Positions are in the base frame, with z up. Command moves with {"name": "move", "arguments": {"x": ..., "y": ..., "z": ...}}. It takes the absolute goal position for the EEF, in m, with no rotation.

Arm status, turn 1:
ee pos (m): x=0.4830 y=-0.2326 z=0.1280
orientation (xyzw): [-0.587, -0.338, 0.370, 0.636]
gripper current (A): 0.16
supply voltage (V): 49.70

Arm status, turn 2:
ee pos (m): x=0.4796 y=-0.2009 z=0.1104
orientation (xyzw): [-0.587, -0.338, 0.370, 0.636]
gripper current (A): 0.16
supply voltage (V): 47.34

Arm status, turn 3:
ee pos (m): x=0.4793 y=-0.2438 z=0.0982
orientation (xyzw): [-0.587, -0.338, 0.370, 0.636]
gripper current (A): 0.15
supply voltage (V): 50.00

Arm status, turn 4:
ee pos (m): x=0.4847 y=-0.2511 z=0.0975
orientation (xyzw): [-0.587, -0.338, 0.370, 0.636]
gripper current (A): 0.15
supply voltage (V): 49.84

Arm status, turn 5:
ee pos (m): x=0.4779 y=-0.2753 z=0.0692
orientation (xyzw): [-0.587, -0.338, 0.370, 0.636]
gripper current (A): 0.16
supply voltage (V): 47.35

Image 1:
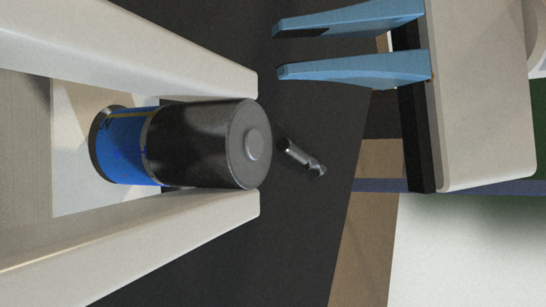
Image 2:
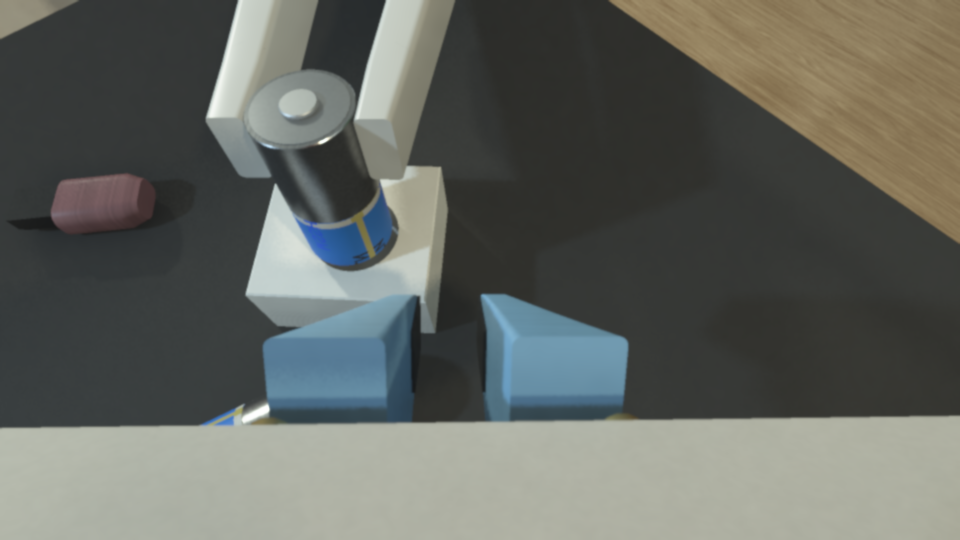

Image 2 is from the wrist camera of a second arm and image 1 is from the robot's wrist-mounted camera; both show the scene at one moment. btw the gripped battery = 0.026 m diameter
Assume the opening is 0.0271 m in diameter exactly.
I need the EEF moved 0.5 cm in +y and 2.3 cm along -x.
{"name": "move", "arguments": {"x": 0.4549, "y": -0.2703, "z": 0.0692}}

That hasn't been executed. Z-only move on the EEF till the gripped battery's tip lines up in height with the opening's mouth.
{"name": "move", "arguments": {"x": 0.4779, "y": -0.2753, "z": 0.0666}}
